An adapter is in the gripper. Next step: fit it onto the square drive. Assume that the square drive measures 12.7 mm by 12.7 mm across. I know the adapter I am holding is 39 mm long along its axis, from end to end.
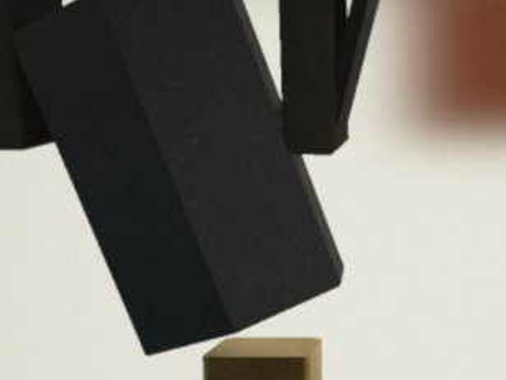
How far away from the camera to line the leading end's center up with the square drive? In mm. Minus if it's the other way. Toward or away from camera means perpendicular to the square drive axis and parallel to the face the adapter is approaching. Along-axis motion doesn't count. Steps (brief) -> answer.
Leading end at (252, 310), square drive at (264, 346)
Gap along the axis ≈ 4.5 mm
Pushed straight on, it lands at (253, 346)
Its miss has a component of 1.2 px further from the camera
Scale that way ≈ 1.51 px/mm
Offset = 1.2 / 1.51 = 0.8 mm
Answer: -0.8
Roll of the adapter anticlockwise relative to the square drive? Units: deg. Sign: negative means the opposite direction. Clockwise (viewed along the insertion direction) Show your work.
Across its leading end, its midline runs from (159, 344) to (343, 277)
Matched to the square drive, that would run from (161, 342) to (343, 278)
So it's rolled about 4° anticlockwise
Answer: +4
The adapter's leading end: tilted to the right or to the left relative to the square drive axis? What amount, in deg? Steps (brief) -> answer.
Leading end at (252, 310)
30 mm back along its center line: (159, 78)
If it were straight, that would be at (245, 65)
The difference has a component of 87.4 px to the left
At about 8.59 px/mm, that's 87.4 / 8.59 = 10.2 mm
Its tail end leans asin(10.2 / 30) = 20° that way, so its leading end points to the right
Answer: 20° right
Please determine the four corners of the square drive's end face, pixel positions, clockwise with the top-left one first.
(200, 357), (226, 337), (322, 337), (307, 357)
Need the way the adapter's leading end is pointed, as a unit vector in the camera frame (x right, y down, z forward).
[0.33, 0.93, 0.16]
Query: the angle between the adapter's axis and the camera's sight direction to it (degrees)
83
